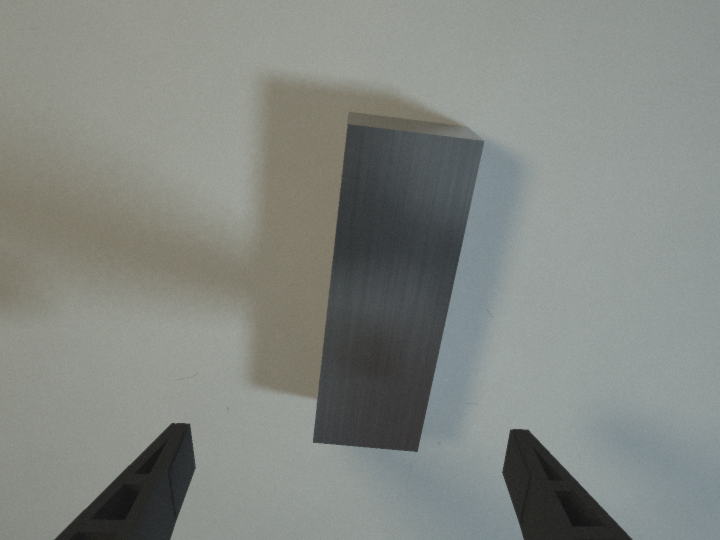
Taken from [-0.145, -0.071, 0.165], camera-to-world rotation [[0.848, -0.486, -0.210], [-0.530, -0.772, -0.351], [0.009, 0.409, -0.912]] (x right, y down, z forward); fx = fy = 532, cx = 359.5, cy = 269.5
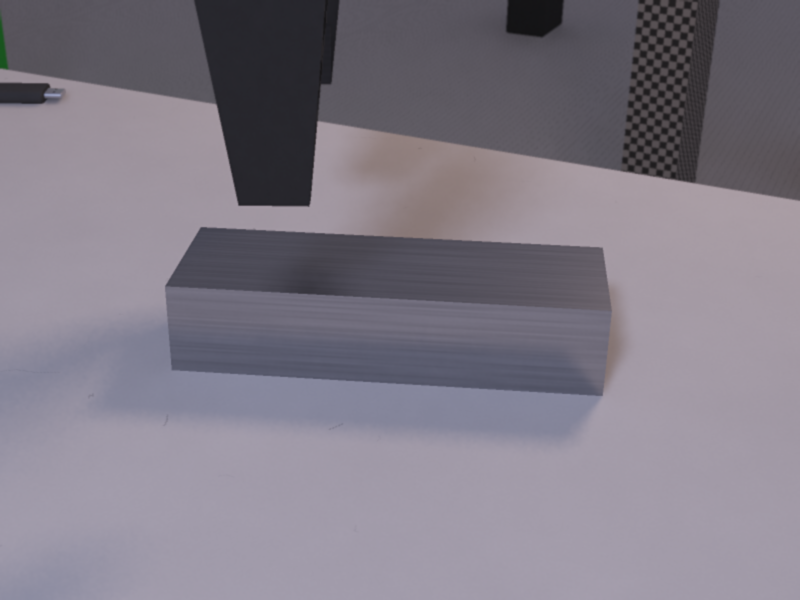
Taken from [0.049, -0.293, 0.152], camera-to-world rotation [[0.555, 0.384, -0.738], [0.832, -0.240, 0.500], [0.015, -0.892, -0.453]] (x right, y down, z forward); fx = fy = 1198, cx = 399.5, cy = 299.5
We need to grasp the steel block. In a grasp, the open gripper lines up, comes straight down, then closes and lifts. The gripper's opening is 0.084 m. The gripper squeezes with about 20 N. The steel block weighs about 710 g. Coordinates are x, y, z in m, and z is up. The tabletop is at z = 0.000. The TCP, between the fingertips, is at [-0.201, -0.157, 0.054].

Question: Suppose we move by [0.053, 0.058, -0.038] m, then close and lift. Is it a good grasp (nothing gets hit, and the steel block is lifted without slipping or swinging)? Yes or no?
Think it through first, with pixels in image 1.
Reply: Open fingertips: [246, 125] and [552, 134]
Their height above the table: 0.017 m
Way in: clear.
The fingers overlap it by 0.007 m from their tips.
Width at the pads: 0.036 m
Once gripped, the pads press on it head-on.
Weight: about 710 g
Center of mass: [385, 293], 0.051 m horizontally from the middle of where it's gripped
That's more twist than the pads can resist.
Answer: No
